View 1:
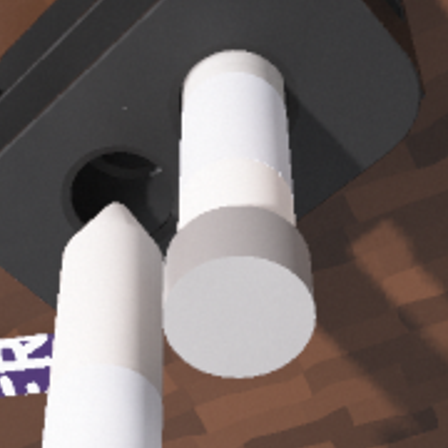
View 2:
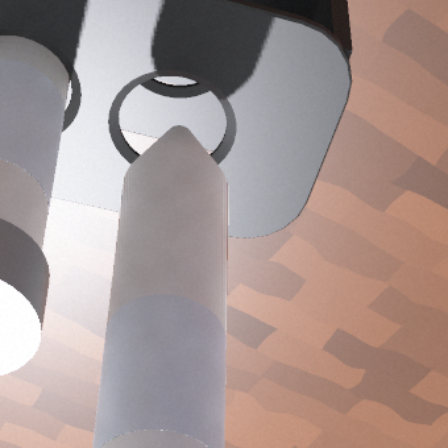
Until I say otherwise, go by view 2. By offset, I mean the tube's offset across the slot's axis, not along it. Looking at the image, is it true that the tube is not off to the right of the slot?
No
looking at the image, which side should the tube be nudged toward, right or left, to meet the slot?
left
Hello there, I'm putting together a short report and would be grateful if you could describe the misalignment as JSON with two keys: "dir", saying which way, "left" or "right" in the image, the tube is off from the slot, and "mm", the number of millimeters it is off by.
{"dir": "right", "mm": 1.2}
